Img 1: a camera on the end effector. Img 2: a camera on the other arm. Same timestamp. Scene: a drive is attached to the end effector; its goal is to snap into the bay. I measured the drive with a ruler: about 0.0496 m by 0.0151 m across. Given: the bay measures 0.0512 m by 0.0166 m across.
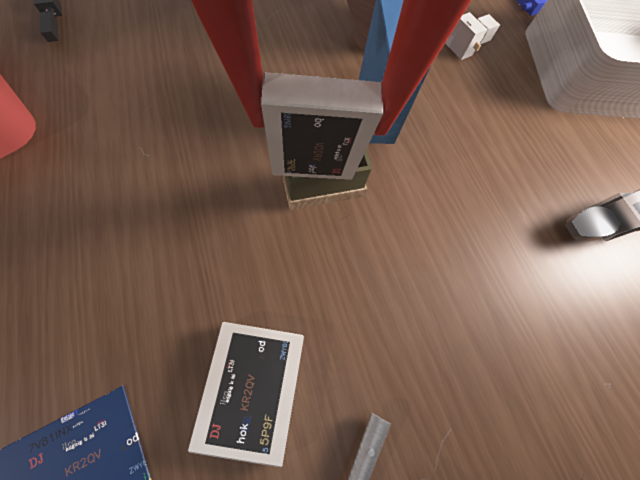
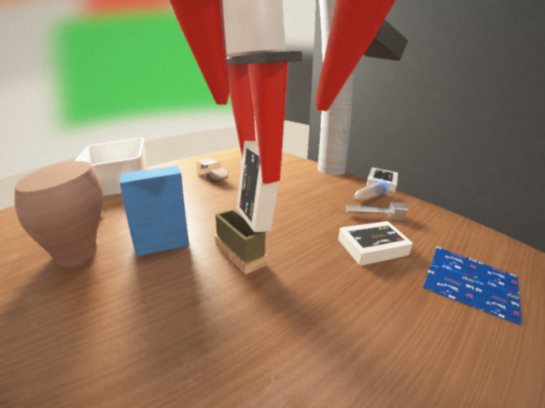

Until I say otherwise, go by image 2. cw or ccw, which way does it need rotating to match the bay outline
ccw

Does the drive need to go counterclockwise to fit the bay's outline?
Yes

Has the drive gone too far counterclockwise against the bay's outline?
No

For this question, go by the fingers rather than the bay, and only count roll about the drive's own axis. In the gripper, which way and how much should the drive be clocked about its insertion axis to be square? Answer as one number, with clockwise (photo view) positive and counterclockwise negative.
2°

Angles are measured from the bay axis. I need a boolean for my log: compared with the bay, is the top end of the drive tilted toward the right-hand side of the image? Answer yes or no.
yes

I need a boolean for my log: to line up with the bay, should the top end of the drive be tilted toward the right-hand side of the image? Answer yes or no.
no

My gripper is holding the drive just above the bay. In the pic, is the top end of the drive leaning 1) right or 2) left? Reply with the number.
1

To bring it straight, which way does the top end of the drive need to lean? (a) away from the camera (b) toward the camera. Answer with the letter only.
b

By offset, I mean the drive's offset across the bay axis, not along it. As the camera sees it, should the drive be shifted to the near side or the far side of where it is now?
the far side

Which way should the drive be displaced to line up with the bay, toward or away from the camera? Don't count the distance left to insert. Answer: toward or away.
away

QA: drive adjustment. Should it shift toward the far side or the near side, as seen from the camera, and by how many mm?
Far side, 7 mm

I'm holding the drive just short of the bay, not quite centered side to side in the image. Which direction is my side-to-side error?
Rightward.

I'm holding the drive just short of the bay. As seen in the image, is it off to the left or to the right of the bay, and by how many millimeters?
To the right, 12 mm
